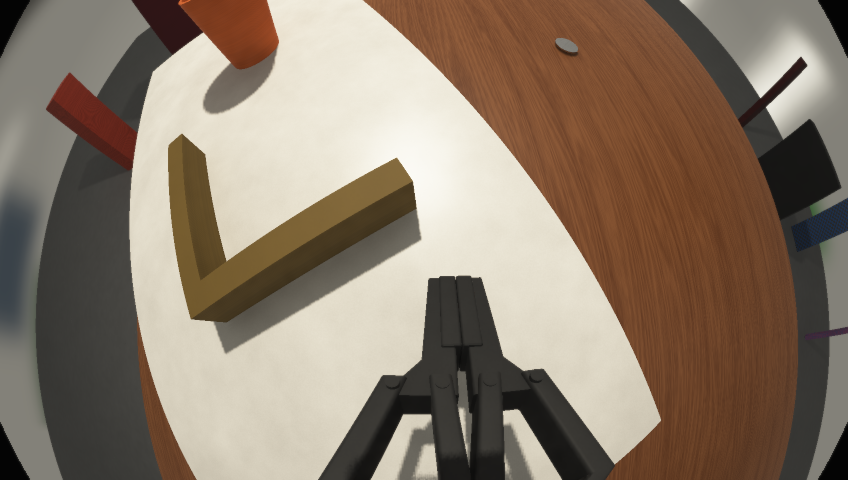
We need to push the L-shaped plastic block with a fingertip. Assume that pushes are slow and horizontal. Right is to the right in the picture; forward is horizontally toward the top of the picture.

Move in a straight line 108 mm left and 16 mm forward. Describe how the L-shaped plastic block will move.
It slides along with almost no turn.
